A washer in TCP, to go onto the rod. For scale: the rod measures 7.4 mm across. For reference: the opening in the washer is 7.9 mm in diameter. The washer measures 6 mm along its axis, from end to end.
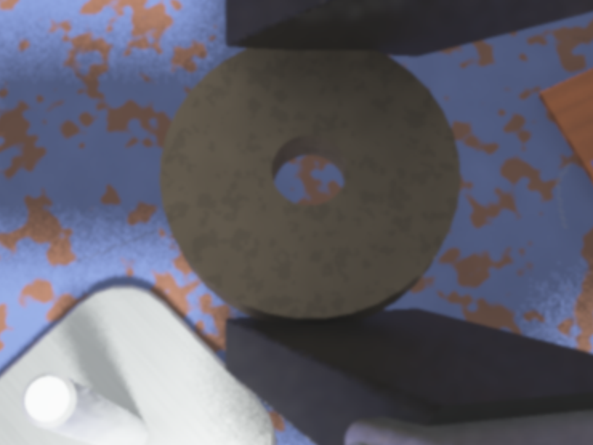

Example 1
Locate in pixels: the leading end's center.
(309, 188)

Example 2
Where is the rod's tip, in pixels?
(47, 398)

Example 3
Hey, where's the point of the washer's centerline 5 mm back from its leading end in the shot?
(309, 173)

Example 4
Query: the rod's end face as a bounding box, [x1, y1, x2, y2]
[25, 377, 68, 420]

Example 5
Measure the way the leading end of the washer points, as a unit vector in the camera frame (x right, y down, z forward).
[0.03, 0.33, 0.94]

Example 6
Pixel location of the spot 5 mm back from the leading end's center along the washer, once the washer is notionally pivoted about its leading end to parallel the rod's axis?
(309, 173)

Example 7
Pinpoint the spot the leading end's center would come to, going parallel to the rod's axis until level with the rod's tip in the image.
(308, 252)

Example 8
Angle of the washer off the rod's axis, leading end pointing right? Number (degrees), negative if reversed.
0

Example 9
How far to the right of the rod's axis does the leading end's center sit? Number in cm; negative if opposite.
3.49

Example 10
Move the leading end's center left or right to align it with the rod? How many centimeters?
left, 3.49 cm

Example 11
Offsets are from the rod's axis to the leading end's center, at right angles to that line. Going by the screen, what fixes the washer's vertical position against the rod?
Bring it lower

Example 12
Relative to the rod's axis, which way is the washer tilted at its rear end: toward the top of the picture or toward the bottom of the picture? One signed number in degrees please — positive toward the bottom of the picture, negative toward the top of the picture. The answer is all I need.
0

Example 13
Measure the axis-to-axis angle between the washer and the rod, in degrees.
0°
